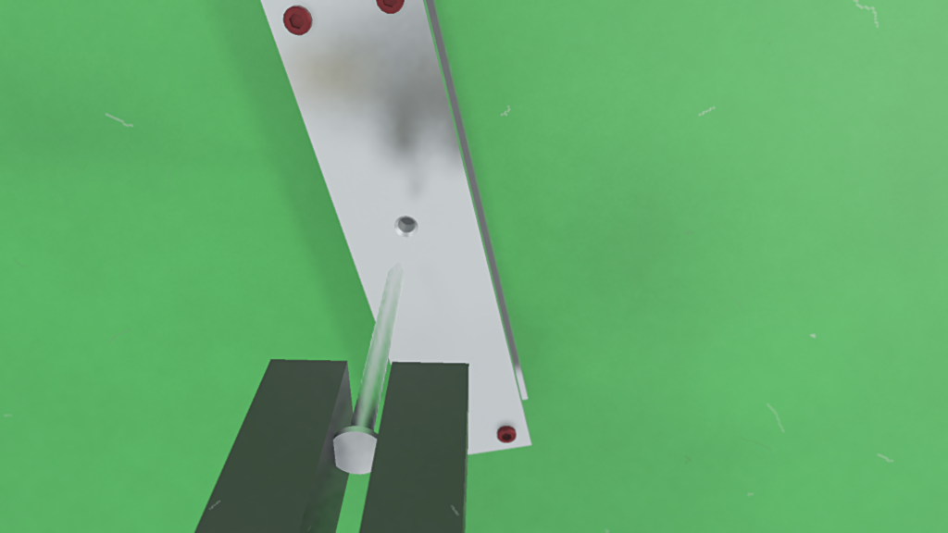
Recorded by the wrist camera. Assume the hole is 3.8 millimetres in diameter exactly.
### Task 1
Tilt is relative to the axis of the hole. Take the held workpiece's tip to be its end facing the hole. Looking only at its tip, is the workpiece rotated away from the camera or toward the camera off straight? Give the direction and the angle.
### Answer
Away from the camera, 3°
